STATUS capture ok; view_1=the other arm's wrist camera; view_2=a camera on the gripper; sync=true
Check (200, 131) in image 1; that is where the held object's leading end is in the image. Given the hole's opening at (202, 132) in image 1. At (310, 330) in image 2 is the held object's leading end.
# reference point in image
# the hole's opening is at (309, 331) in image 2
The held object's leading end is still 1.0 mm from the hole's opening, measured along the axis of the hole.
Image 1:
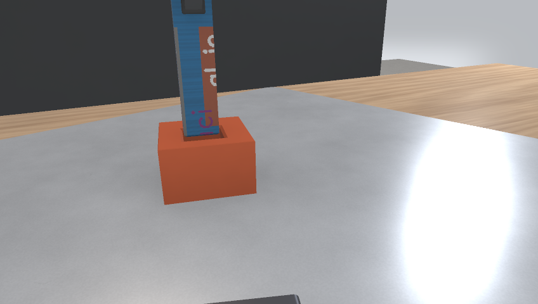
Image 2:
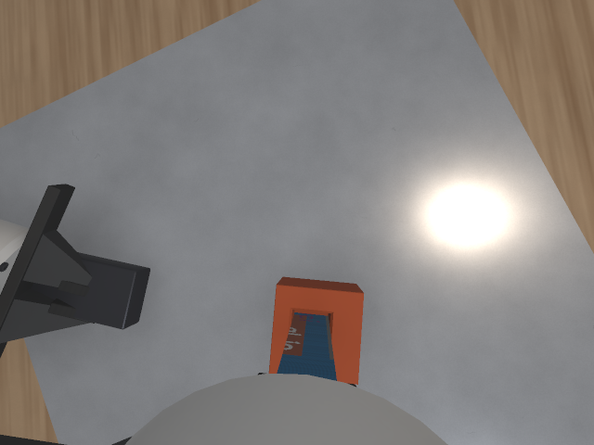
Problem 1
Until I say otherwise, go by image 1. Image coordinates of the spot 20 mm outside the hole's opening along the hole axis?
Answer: (199, 95)

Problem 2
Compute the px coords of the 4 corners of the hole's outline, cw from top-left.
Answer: (182, 128), (219, 125), (225, 137), (183, 140)

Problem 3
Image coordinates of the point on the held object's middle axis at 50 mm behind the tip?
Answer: (192, 31)

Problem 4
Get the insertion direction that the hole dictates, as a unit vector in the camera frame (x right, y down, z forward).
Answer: [0.01, 0.93, 0.36]

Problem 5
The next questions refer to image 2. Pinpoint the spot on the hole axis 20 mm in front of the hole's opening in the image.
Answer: (308, 347)

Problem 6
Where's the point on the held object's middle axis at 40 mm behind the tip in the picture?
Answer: (307, 366)

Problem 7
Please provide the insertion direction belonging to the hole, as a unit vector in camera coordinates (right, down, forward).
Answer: [0.08, 0.07, 0.99]

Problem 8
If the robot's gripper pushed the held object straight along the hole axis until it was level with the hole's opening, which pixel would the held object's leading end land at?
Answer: (310, 329)

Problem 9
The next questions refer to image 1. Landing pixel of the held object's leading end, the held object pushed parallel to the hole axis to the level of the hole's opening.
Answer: (200, 133)
